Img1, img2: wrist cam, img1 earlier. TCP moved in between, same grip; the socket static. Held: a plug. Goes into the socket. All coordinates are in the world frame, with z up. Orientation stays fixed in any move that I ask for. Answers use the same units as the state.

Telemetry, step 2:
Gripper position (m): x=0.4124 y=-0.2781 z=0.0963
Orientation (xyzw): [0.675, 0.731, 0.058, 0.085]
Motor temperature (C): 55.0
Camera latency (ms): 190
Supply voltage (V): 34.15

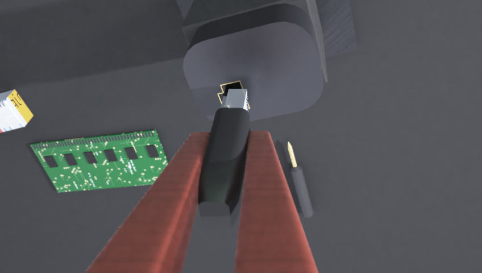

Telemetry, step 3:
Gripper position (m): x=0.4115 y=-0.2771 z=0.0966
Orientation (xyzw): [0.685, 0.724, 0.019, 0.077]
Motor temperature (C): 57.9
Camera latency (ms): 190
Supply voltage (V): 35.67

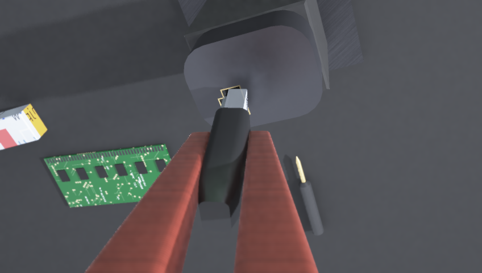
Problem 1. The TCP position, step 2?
x=0.4124 y=-0.2781 z=0.0963
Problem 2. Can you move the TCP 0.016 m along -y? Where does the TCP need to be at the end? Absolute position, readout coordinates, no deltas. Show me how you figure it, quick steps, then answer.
Now at x=0.4115 y=-0.2771 z=0.0966
Move by x=0.0000 y=-0.0160 z=0.0000
x: 0.4115 + 0.0000 = 0.4115
y: -0.2771 - 0.0160 = -0.2931
z: 0.0966 + 0.0000 = 0.0966
So: x=0.4115 y=-0.2931 z=0.0966
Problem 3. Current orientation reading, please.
[0.685, 0.724, 0.019, 0.077]
